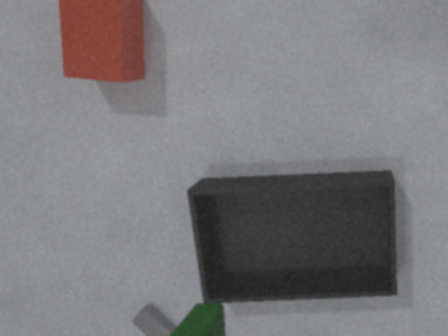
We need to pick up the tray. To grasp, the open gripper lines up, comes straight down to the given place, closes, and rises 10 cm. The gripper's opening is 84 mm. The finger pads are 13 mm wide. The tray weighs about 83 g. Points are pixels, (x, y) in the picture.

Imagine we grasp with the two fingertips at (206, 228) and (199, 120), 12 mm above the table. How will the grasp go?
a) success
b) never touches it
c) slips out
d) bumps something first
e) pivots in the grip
d
